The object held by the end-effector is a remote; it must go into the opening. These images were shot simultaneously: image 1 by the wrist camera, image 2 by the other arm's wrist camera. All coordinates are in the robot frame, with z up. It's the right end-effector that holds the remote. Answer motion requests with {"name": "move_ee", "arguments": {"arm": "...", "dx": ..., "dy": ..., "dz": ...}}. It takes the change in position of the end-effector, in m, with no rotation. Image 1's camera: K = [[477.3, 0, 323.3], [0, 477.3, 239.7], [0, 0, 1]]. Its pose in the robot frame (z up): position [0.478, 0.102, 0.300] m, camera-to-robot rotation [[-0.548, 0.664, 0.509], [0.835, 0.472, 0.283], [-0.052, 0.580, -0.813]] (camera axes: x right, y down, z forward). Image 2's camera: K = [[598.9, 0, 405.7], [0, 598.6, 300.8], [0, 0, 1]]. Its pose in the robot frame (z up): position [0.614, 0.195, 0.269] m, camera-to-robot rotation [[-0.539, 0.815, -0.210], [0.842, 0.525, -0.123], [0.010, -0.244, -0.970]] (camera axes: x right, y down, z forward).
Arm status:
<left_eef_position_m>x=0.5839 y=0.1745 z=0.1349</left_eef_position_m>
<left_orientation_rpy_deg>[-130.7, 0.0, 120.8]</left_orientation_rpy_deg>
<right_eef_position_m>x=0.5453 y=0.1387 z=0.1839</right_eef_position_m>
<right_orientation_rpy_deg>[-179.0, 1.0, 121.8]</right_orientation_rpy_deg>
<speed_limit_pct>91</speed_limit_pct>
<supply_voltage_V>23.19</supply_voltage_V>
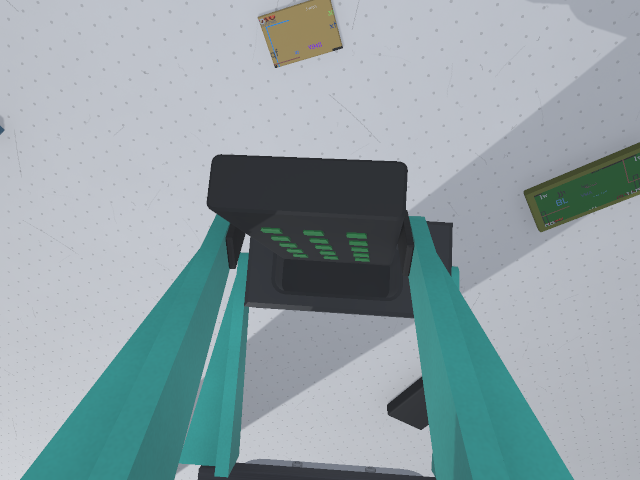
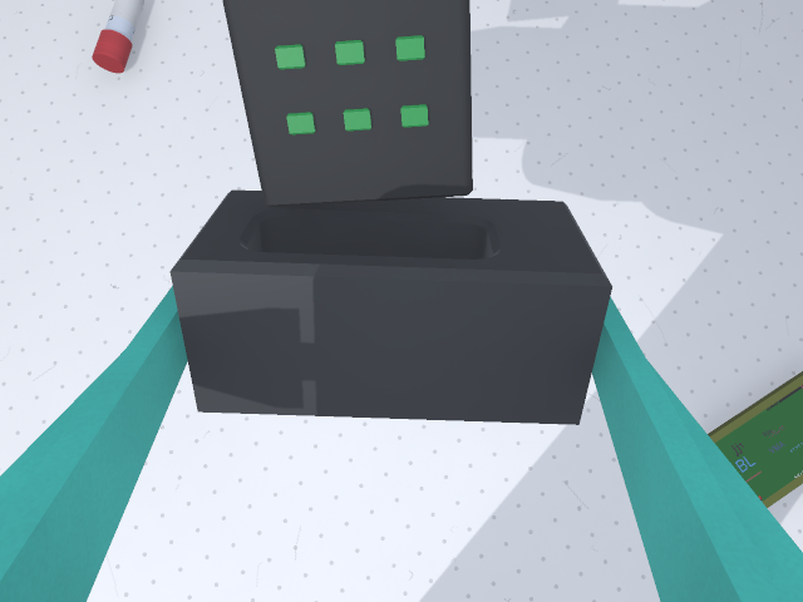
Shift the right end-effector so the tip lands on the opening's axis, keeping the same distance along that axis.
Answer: {"name": "move_ee", "arguments": {"arm": "right", "dx": 0.0050, "dy": 0.0042, "dz": 0.0064}}
